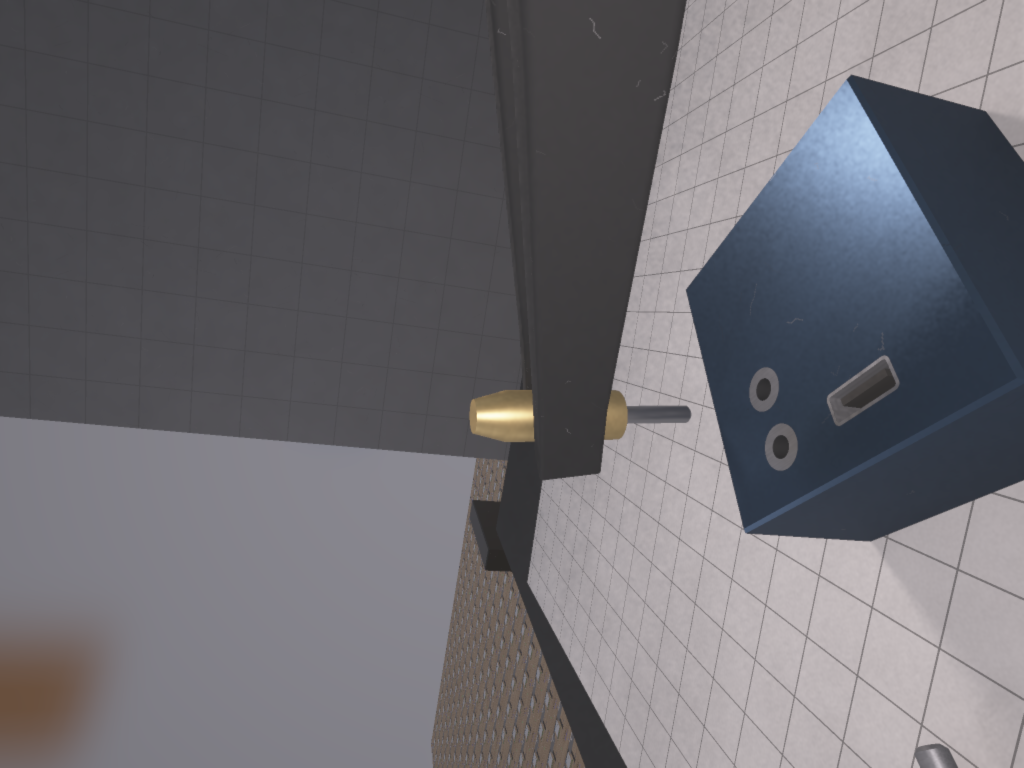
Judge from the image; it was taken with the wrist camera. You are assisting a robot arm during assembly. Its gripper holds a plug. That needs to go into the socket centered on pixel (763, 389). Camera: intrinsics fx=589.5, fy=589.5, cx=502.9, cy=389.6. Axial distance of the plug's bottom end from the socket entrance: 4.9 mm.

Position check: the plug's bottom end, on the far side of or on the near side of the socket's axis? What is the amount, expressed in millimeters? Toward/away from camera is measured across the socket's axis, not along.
18.8 mm to the far side
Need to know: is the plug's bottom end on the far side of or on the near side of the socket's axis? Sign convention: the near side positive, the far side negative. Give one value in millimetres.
-18.8
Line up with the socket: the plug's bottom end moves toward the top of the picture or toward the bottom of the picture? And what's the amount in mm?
7.2 mm up
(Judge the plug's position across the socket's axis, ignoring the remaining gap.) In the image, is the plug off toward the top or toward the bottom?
Bottom
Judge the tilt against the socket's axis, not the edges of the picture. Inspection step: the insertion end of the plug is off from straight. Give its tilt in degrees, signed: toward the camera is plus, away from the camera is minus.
-3°
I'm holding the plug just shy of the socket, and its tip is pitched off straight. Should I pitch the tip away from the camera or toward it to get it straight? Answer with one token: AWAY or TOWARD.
TOWARD
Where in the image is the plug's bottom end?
[687, 414]
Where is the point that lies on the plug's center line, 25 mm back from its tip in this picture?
[586, 415]
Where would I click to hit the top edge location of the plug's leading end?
[688, 408]
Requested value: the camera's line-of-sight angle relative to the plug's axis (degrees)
58
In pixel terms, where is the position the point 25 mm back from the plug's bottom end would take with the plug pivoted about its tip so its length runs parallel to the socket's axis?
[585, 402]
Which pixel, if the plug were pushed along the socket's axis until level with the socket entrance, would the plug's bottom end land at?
[707, 416]
